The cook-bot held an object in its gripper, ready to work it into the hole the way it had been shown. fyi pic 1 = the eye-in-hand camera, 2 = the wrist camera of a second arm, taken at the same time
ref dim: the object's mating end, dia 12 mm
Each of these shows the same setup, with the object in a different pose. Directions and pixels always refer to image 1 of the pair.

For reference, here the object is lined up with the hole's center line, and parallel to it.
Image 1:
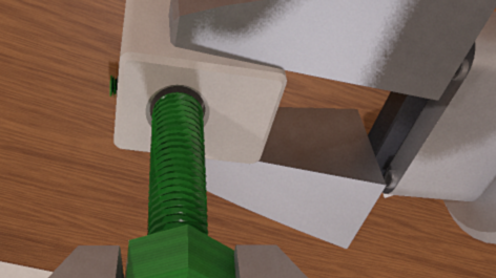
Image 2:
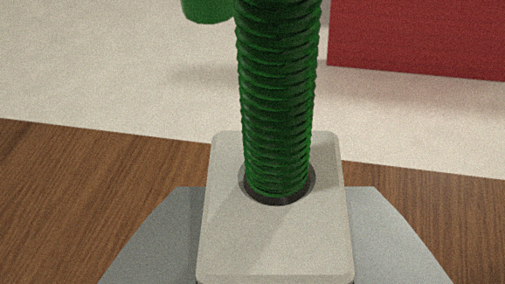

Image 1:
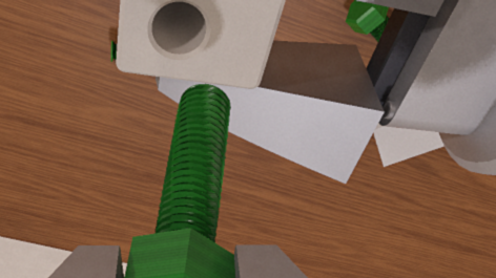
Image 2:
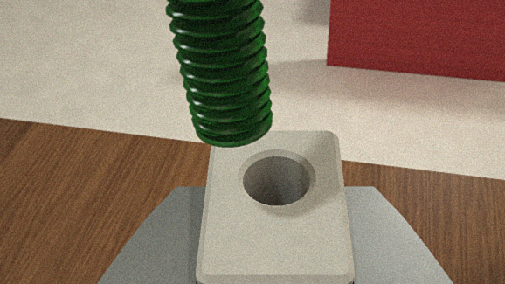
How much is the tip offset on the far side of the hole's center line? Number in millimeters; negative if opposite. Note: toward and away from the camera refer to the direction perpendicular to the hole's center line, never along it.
7.6

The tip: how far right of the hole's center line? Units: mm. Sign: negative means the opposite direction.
5.5
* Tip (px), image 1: (205, 104)
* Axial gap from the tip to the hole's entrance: 17.9 mm

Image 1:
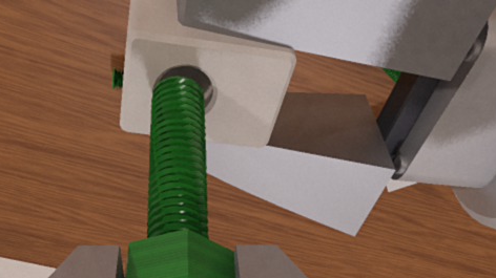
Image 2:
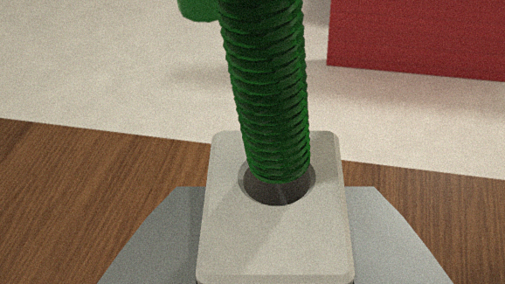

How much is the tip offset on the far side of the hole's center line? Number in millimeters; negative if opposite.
-0.8

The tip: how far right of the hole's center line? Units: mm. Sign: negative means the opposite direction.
-1.6
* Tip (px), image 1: (177, 96)
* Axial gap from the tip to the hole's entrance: 2.1 mm
